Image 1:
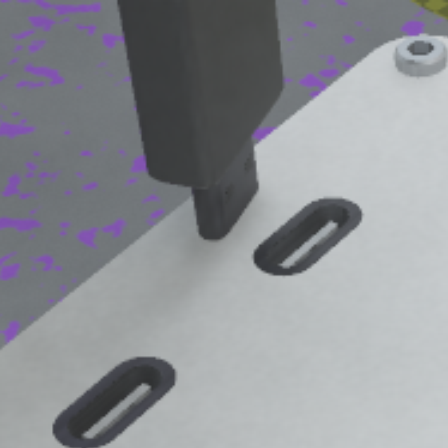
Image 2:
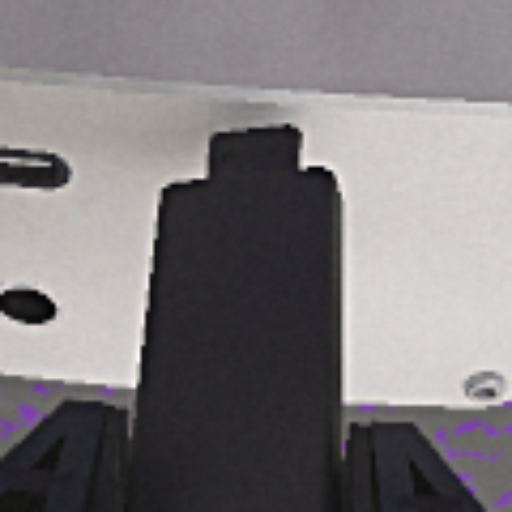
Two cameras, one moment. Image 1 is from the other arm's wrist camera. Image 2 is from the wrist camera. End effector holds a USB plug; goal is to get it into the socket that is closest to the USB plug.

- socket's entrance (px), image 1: (308, 236)
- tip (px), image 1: (229, 212)
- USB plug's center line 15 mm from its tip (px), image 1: (205, 36)
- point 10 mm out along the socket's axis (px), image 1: (297, 122)
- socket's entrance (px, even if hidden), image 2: (263, 188)
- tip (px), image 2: (255, 136)
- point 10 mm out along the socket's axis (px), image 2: (258, 273)
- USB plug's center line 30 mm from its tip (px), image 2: (238, 419)
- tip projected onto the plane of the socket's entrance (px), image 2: (255, 134)
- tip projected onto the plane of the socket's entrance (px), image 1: (229, 214)
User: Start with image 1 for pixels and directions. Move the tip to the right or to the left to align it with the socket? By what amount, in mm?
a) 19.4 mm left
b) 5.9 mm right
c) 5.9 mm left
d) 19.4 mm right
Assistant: b
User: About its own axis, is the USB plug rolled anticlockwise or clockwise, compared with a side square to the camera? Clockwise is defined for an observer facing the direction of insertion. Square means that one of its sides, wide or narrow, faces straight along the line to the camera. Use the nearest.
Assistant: clockwise
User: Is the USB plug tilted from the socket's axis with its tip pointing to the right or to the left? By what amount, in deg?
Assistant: 0 degrees
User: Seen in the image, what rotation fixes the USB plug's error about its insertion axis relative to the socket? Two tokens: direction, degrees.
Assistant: clockwise 15
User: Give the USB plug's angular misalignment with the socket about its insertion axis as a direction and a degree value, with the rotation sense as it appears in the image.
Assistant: anticlockwise 15 deg
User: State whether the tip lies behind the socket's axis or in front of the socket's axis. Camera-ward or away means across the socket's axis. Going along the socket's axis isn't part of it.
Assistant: behind
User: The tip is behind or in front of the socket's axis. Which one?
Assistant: behind
